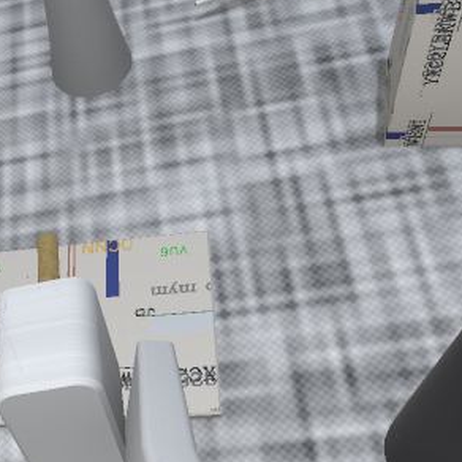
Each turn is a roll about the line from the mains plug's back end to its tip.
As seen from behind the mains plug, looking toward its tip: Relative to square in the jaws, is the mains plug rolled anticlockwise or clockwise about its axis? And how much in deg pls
16° anticlockwise
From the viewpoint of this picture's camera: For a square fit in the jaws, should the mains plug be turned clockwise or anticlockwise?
clockwise
